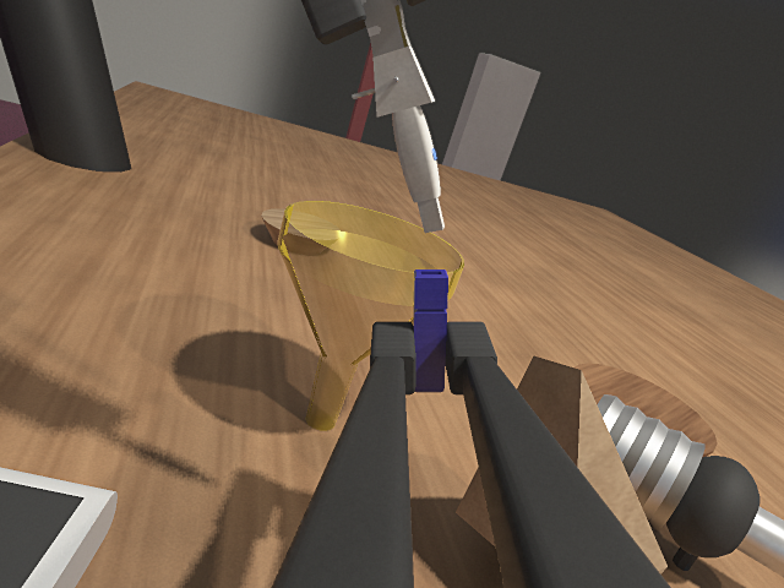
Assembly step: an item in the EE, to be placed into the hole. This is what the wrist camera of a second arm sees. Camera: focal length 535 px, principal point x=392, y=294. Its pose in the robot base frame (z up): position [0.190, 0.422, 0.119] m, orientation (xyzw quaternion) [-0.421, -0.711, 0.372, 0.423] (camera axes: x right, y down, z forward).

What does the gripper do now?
Swing the item's back end 15 degrees right, pivoting on its tip. Roll it 15 degrees counterclockwise, as seen from its back end. Shift the item 0.6 mm left and 7.2 mm away from the camera. Then guide it straight in.
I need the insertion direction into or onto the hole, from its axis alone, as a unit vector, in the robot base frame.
[-0.05, 0.29, -0.96]
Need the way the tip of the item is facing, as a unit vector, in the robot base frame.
[-0.10, 0.51, -0.85]
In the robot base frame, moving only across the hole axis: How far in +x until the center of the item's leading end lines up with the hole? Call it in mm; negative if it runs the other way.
-6.9
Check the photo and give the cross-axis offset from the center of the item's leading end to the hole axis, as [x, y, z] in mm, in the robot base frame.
[-6.9, -2.1, -0.3]
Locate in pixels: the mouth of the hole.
x=430, y=272
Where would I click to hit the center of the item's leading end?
x=434, y=230
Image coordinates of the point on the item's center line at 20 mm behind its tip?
x=410, y=128
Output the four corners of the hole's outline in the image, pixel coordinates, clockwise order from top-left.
x=420, y=270, x=440, y=270, x=441, y=274, x=421, y=274
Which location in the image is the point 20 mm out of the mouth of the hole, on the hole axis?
x=433, y=180
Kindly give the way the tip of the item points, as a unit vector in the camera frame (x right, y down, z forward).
[0.25, 0.92, 0.31]
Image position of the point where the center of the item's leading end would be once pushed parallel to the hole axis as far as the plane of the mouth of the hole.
x=433, y=283
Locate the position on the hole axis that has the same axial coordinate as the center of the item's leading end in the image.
x=432, y=222
